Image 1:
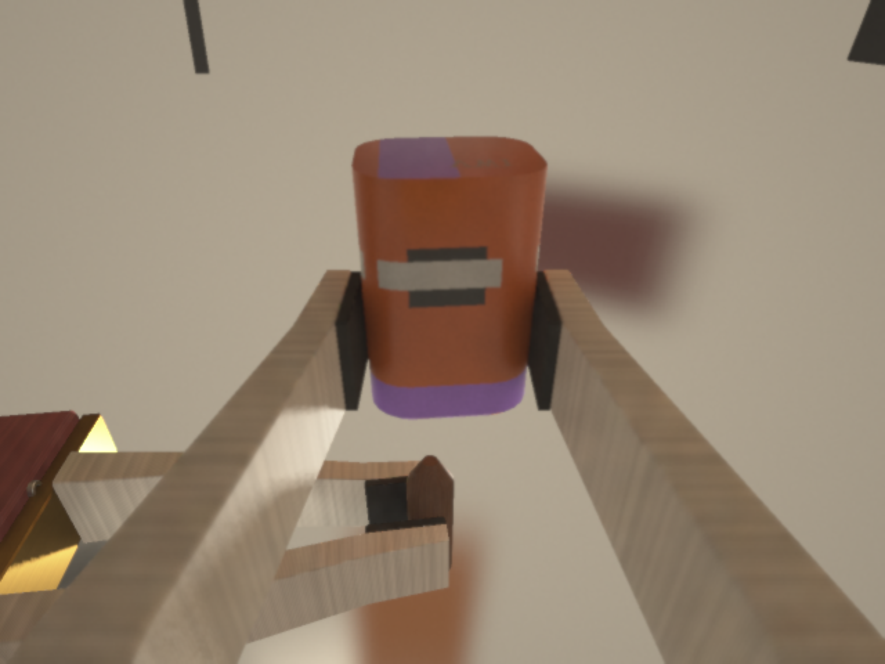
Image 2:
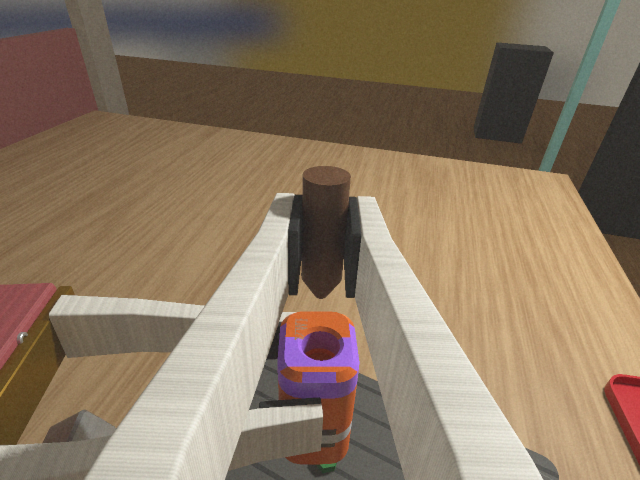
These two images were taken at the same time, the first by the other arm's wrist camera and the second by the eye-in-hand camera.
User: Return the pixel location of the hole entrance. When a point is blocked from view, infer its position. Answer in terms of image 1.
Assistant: (438, 381)
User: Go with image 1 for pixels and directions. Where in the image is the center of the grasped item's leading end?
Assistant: (430, 460)
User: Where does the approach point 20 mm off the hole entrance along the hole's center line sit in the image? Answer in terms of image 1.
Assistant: (438, 443)
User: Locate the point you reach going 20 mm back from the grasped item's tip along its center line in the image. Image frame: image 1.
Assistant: (430, 512)
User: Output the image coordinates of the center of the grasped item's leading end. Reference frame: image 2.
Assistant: (320, 294)
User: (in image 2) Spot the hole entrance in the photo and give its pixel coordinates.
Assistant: (320, 342)
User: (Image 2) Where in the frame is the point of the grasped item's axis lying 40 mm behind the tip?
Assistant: (326, 181)
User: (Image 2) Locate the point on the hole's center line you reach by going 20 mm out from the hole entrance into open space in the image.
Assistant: (323, 301)
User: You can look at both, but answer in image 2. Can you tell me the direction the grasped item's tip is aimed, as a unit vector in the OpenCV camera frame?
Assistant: [-0.04, 0.84, 0.54]
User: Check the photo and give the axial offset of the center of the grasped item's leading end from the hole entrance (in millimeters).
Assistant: 25 mm
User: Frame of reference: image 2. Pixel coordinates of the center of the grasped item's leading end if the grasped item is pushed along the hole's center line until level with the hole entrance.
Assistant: (318, 347)
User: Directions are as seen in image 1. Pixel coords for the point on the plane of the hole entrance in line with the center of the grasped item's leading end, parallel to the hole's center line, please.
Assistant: (428, 385)
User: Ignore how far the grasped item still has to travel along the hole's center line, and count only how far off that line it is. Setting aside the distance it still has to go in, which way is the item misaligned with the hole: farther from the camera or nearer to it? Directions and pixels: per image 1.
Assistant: Nearer
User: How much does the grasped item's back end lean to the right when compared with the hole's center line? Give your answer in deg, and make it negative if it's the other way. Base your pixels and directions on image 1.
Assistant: 0
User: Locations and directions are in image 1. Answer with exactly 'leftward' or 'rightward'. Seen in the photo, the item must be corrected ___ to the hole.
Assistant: rightward
